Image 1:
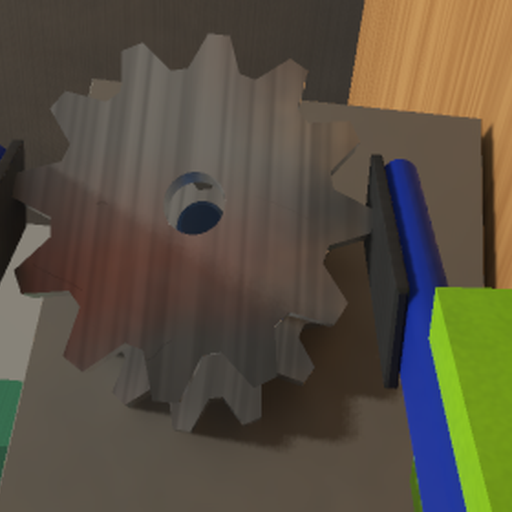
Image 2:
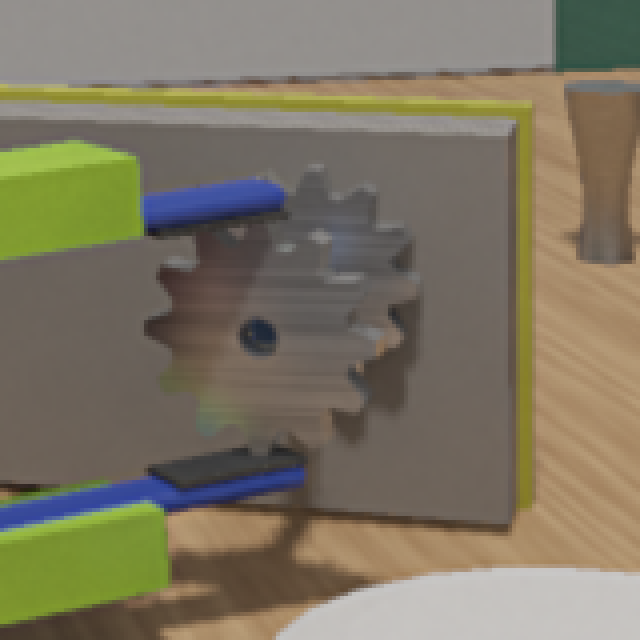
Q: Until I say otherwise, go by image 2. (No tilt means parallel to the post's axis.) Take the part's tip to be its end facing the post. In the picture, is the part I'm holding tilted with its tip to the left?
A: No
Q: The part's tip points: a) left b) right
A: b
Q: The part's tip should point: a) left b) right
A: a
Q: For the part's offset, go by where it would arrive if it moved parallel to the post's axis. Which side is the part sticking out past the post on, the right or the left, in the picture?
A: right
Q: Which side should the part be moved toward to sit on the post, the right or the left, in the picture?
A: left
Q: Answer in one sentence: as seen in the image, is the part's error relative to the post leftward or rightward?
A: Its error is rightward.
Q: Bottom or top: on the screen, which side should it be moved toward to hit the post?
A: bottom
